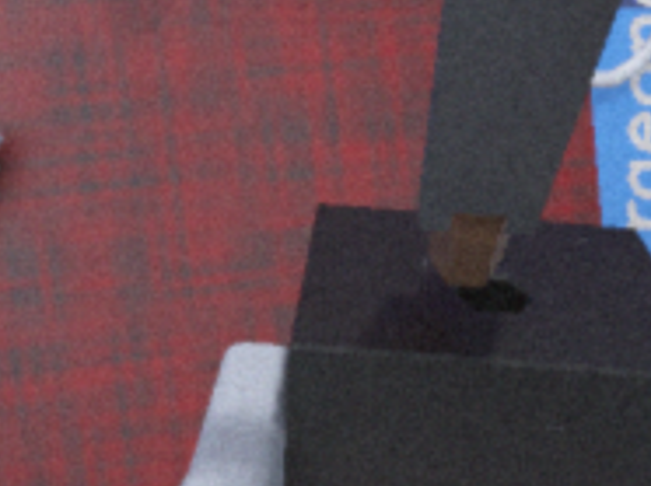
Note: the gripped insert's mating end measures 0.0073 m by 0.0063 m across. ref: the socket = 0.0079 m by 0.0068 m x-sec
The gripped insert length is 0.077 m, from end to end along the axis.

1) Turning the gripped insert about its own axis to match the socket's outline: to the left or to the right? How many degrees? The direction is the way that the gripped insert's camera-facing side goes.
0°

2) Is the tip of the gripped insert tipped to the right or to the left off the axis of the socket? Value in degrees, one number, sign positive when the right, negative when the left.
-3

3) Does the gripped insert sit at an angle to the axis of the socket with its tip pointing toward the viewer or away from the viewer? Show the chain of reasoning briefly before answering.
If it were straight, the gripped insert would be seen about 62° from end-on
It's seen about 30° from end-on
Its tail end leans 62 - 30 = 32° toward the viewer, so its tip points away from the viewer
=> away

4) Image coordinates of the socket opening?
[493, 292]

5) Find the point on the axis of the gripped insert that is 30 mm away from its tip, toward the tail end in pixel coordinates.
[516, 43]

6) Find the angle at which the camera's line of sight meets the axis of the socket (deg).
60°

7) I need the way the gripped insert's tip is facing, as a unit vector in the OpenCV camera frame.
[-0.01, 0.55, 0.83]

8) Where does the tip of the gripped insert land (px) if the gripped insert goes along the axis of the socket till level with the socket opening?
[459, 287]

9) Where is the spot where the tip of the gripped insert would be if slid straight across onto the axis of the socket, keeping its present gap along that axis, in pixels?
[497, 263]
